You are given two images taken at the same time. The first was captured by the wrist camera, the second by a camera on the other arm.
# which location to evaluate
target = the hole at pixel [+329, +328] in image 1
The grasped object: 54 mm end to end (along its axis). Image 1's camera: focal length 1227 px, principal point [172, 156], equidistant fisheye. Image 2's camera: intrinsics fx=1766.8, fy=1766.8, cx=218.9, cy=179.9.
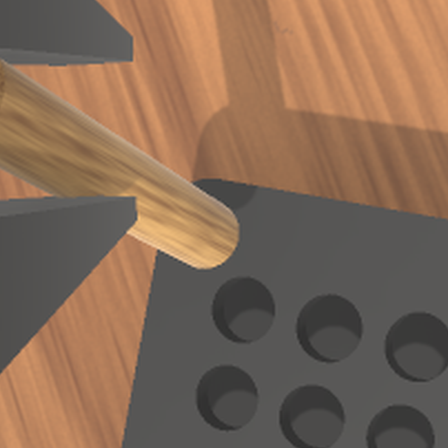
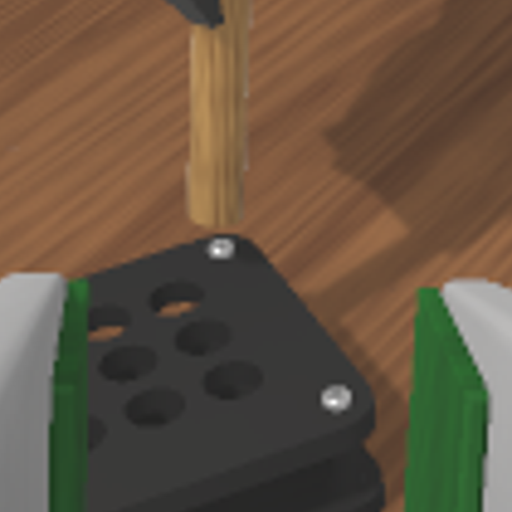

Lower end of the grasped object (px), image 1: [206, 234]
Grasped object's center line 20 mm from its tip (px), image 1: [136, 194]
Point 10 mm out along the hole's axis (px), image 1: [304, 332]
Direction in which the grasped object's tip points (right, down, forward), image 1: [0.40, 0.28, 0.87]
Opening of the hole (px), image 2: [203, 337]
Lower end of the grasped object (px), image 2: [215, 215]
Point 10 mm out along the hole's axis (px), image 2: [193, 281]
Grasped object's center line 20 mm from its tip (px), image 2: [218, 93]
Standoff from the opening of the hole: 10.3 mm
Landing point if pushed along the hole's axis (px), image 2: [224, 270]
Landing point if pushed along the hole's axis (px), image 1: [236, 237]
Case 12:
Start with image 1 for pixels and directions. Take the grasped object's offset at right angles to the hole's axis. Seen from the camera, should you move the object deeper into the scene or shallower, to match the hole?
Shallower
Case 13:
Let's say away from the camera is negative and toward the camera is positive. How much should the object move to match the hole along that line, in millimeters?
+12.2 mm
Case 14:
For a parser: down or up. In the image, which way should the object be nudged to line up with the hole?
down
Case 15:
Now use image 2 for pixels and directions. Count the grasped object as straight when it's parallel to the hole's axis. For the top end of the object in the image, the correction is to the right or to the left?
left
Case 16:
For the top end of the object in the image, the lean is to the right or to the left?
right
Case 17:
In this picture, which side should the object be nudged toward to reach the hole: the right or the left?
It should be nudged toward the left.
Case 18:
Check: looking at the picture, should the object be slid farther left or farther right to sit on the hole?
Farther left
